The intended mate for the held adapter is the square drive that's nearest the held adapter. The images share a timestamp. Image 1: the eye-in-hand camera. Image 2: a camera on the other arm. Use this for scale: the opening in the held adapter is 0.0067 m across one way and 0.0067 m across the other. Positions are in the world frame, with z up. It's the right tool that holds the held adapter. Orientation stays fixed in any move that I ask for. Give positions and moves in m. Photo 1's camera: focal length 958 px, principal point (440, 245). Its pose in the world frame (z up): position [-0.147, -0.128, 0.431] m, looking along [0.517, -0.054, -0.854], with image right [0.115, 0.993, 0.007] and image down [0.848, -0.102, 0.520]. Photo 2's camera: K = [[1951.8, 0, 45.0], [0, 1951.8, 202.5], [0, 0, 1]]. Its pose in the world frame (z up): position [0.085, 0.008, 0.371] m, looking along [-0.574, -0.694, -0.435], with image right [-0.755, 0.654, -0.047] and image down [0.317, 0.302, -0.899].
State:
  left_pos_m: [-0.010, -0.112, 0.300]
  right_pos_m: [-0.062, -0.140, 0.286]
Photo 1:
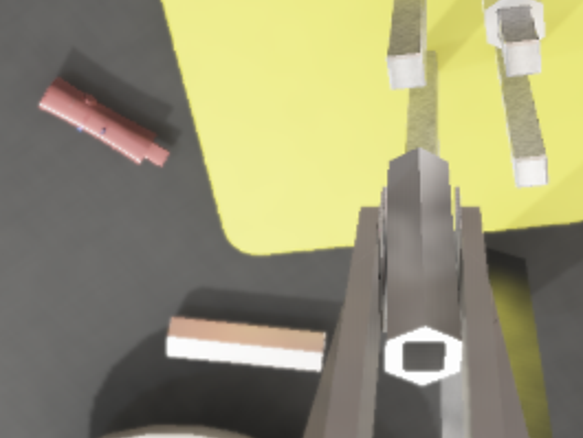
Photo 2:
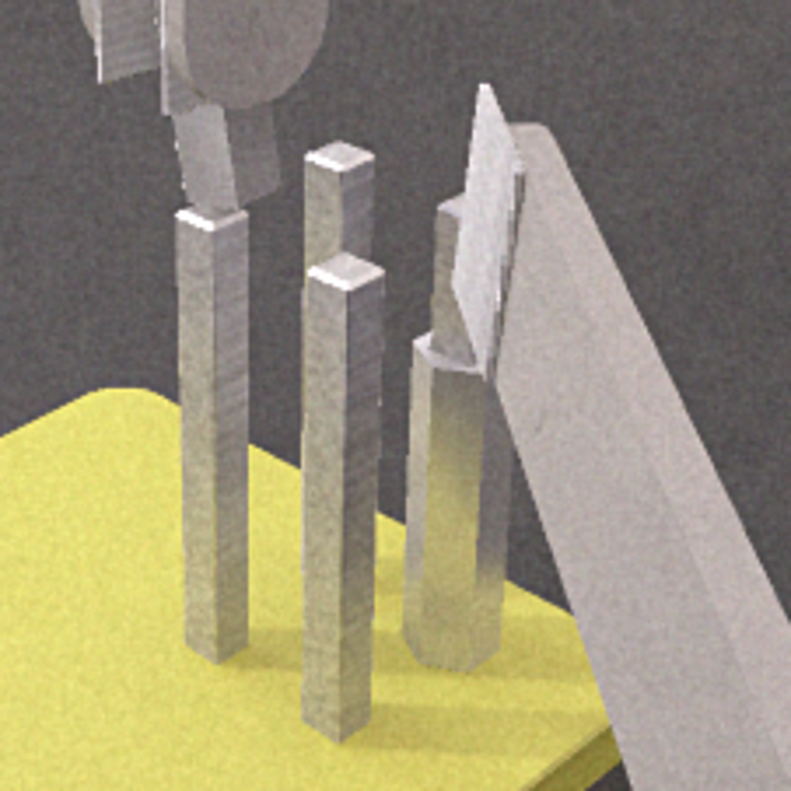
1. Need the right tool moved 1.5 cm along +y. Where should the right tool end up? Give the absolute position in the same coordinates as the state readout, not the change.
[-0.062, -0.125, 0.286]
